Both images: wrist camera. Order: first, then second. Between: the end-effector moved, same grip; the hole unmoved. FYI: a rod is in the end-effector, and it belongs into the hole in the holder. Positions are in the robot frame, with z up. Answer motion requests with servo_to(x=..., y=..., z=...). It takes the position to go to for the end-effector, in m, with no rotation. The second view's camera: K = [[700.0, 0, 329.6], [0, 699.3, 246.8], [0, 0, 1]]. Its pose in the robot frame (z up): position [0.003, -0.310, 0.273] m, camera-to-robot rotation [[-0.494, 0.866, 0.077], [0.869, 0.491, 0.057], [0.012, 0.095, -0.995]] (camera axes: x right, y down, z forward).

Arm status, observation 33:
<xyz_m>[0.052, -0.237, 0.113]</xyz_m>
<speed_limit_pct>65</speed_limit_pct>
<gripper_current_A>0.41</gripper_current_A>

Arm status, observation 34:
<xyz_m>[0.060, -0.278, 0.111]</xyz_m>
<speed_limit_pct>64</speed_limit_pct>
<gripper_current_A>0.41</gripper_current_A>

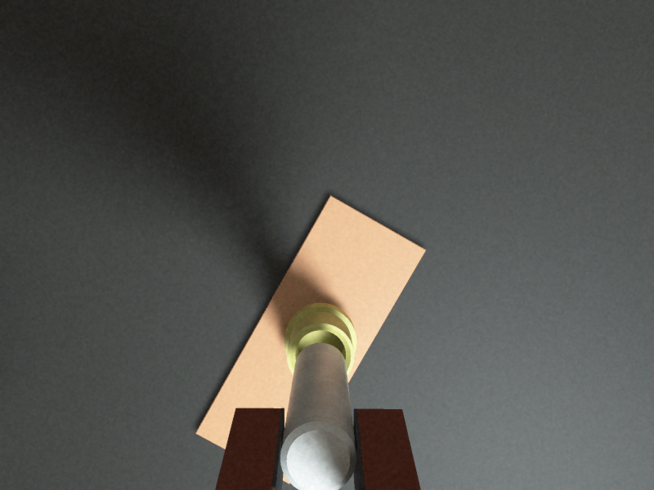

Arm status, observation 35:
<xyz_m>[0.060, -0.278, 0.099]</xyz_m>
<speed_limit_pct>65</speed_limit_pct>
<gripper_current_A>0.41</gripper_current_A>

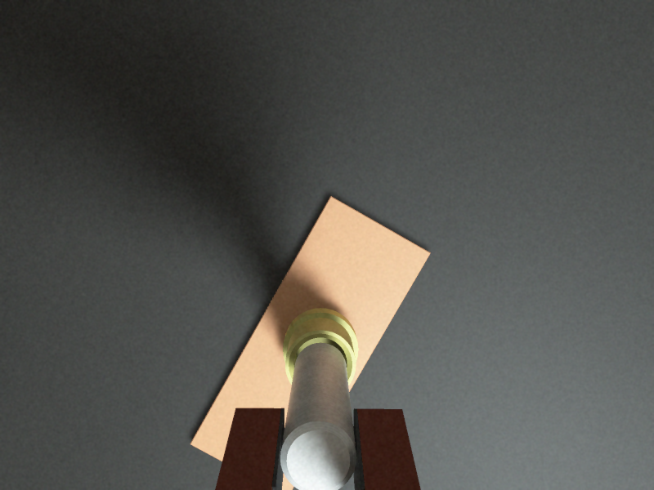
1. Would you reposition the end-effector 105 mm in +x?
servo_to(x=0.165, y=-0.278, z=0.099)

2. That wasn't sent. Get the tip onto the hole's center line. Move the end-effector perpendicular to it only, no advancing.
servo_to(x=0.060, y=-0.278, z=0.099)

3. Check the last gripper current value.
0.41 A
